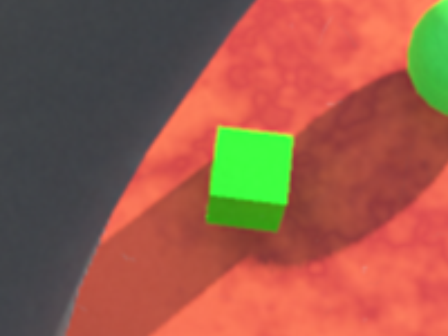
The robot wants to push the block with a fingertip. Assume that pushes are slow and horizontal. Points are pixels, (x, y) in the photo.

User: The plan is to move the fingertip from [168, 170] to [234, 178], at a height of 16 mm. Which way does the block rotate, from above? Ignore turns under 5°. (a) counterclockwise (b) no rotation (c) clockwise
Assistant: b
